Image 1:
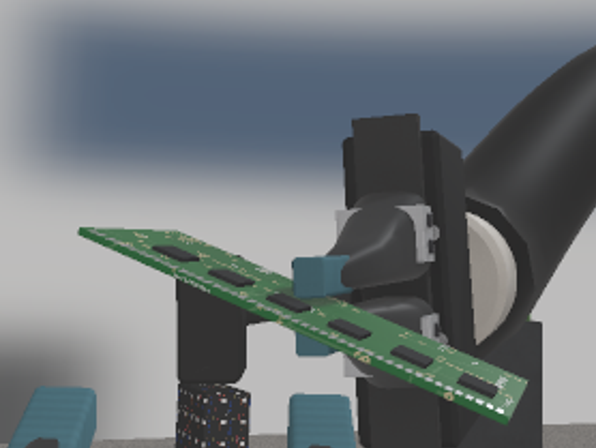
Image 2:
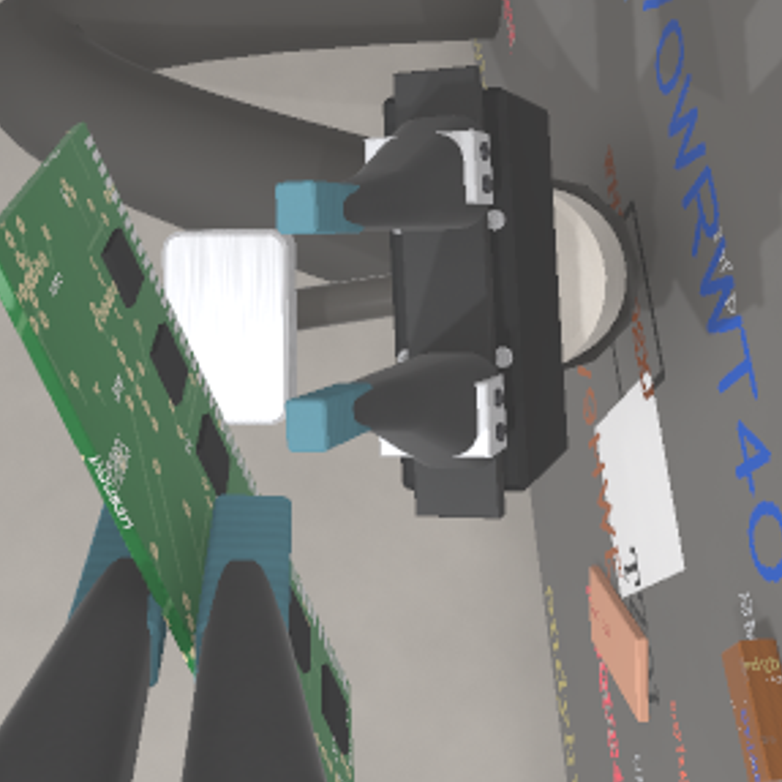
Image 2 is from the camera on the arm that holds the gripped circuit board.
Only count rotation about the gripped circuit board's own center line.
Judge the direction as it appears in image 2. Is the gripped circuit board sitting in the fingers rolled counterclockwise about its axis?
yes

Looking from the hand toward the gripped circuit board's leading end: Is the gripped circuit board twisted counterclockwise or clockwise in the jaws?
counterclockwise

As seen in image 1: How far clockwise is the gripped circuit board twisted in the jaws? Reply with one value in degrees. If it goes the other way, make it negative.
+25

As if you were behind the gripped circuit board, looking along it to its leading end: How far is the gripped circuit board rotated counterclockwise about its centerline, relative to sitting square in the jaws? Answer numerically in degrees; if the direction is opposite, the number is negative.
+25
